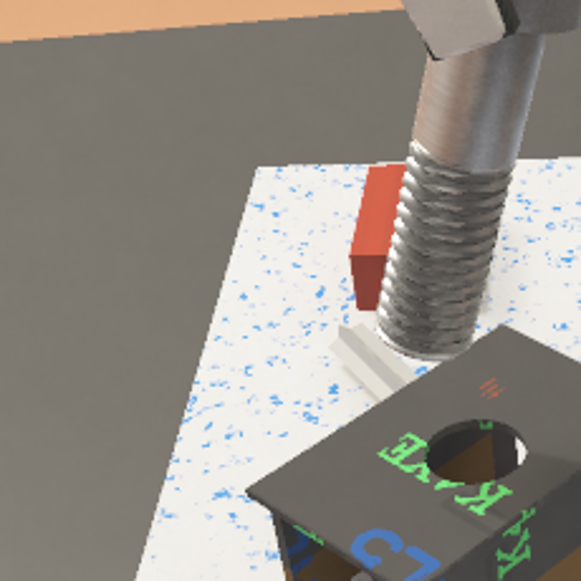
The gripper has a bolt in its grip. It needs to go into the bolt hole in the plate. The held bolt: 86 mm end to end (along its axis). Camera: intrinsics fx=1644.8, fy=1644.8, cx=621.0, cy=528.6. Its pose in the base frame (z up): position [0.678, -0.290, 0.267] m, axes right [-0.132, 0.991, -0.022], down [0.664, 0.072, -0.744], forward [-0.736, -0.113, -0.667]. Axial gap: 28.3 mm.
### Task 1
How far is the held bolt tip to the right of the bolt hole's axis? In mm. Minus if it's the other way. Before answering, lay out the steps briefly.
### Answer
Leading end at (422, 335), bolt hole at (475, 451)
Gap along the axis ≈ 28.3 mm
Pushed straight in, it lands at (436, 447)
Its miss has a component of 37.7 px left
Scale that way ≈ 4.82 px/mm
Offset = 37.7 / 4.82 = 7.8 mm
So: -7.8
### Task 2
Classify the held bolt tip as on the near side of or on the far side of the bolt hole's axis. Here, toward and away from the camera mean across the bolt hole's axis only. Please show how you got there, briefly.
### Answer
Leading end at (422, 335), bolt hole at (475, 451)
Gap along the axis ≈ 28.3 mm
Pushed straight in, it lands at (436, 447)
Its miss has a component of 8.3 px to the far side
Scale that way ≈ 3.0 px/mm
Offset = 8.3 / 3.0 = 2.8 mm
So: Far side
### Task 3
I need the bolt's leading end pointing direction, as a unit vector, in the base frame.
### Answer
[0.11, -0.27, -0.96]
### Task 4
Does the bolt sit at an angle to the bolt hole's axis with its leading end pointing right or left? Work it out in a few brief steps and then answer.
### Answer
Leading end at (422, 335)
50 mm back along its center line: (474, 103)
If it were straight, that would be at (393, 103)
The difference has a component of 80.4 px right
At about 5.63 px/mm, that's 80.4 / 5.63 = 14.3 mm
Its rear end leans asin(14.3 / 50) = 17° that way, so its leading end points left
So: Left
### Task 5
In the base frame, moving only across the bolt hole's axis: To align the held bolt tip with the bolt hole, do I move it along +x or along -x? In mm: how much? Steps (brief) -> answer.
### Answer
Move right ≈ 7.8 mm, along [-0.28, 0.96, 0.00]
Move to the far side ≈ -2.7 mm, along [-0.96, -0.28, 0.00]
x: 7.8 × -0.28 + -2.7 × -0.96 = 0.4 mm
So: +x, 0.4 mm
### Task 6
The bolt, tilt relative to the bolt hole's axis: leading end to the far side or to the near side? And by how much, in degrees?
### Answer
Near side, 2°
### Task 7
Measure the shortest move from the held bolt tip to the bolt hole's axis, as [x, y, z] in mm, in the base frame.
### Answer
[0.5, 8.3, 0.0]
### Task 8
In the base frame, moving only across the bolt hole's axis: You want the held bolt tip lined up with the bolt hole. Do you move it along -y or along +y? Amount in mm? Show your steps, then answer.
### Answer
Move right ≈ 7.8 mm, along [-0.28, 0.96, 0.00]
Move to the far side ≈ -2.7 mm, along [-0.96, -0.28, 0.00]
y: 7.8 × 0.96 + -2.7 × -0.28 = 8.2 mm
So: +y, 8.2 mm
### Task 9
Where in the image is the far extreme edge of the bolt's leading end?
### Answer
(419, 311)
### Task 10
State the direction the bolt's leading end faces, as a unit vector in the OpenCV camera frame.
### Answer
[-0.26, 0.76, 0.59]
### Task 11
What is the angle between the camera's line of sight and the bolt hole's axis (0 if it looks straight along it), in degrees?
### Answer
51°
